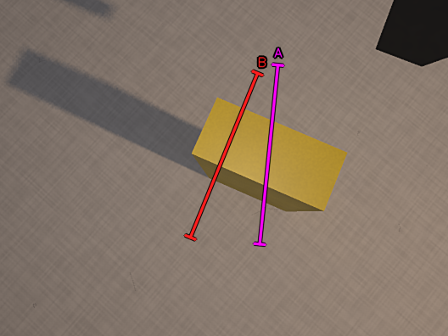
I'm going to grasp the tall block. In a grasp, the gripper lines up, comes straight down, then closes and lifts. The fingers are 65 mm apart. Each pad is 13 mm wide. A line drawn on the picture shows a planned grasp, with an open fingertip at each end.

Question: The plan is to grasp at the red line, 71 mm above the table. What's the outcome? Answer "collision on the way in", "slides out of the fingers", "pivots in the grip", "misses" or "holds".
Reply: holds
